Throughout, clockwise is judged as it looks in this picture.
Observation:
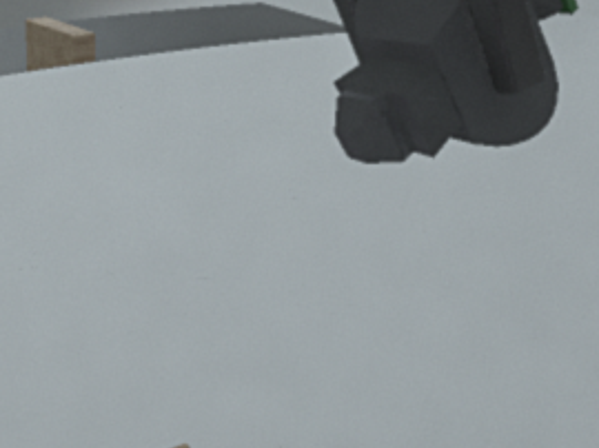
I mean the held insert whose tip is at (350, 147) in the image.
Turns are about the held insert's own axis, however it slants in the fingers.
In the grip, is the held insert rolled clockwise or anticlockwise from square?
Clockwise

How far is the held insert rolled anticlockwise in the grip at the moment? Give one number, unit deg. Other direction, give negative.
-9
